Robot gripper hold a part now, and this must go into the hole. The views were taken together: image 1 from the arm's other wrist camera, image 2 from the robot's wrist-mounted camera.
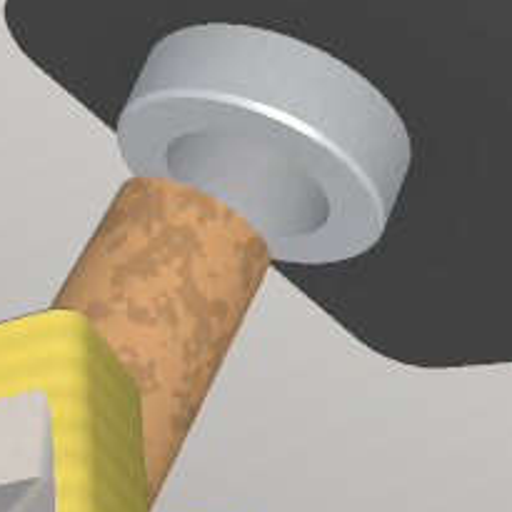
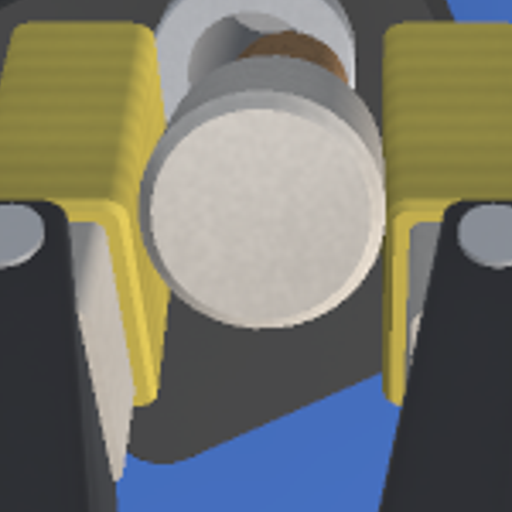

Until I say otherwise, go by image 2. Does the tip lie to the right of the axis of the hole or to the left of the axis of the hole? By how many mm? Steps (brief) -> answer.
Tip at [288, 91], hole at [251, 73]
Gap along the axis ≈ 6.1 mm
Pushed straight in, it lands at [290, 71]
Its miss has a component of 38.4 px to the right
Scale that way ≈ 10.61 px/mm
Offset = 38.4 / 10.61 = 3.6 mm
Answer: 3.6 mm right

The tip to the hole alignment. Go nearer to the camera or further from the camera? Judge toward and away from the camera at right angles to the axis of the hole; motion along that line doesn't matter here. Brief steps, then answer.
Image 2: tip at [288, 91], hole at [251, 73]
Image 1: tip at [194, 227], hole at [246, 185]
Let g be the gap along the axis, d the offset away from image 2's camera, and s the offset to the right in image 2
s ≈ 3.6 mm
In image 2 it looks 0.9 mm out along the axis: 0.3 g + 0.95 d - 0.04 s = 0.9
In image 1 it looks 3.9 mm out along the axis: 0.88 g - 0.17 d - 0.45 s = 3.9
Solving: g = 6.1 mm, d = -0.8 mm
Answer: further

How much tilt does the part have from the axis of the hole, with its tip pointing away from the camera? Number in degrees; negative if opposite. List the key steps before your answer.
If it were straight, the part would be seen about 18° from end-on
It's seen about 13° from end-on
Its tail end leans 18 - 13 = 5° nearer to the camera, so its tip points further from the camera
Answer: +5
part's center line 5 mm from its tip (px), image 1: [160, 290]
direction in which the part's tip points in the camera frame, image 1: [0.44, -0.85, 0.30]
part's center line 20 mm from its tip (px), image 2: [275, 148]
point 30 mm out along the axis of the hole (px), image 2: [226, 190]
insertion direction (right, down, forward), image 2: [-0.01, -0.28, 0.96]
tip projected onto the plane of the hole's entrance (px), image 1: [227, 152]

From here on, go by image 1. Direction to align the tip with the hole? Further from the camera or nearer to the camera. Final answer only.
further

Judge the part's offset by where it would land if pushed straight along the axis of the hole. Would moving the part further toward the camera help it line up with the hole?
No
